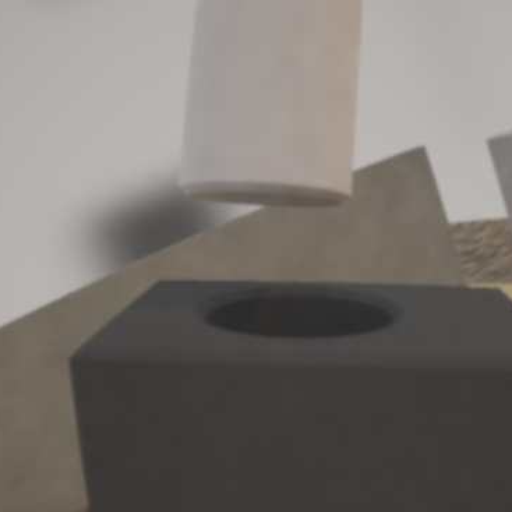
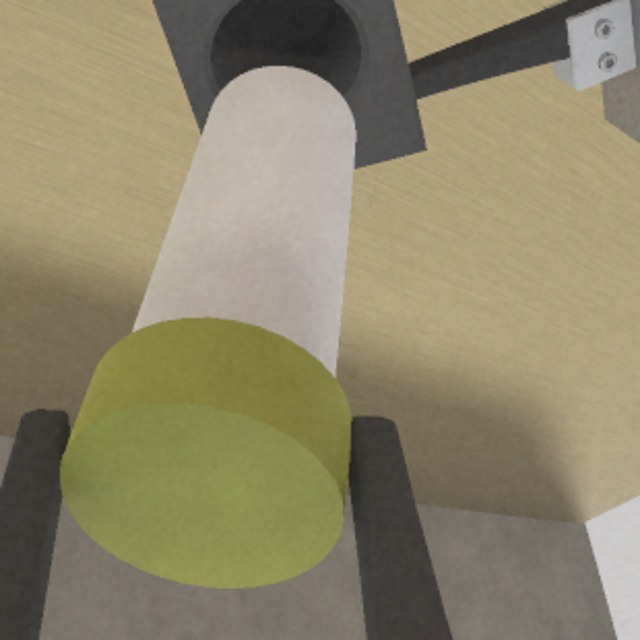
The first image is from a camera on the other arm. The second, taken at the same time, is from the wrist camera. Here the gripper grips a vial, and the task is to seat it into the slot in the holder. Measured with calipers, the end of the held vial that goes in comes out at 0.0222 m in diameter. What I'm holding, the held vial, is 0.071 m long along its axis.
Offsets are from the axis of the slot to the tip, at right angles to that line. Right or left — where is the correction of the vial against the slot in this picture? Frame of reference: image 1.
Right
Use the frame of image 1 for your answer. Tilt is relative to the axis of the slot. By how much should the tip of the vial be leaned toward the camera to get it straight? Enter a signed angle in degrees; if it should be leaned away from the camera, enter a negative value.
-10°
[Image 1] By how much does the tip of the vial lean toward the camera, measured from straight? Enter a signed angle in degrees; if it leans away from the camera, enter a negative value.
10°
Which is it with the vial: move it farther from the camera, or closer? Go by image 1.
Move it closer to the camera, 3.6 mm.
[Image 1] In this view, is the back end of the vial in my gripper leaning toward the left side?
No
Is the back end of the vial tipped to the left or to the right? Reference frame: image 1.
right
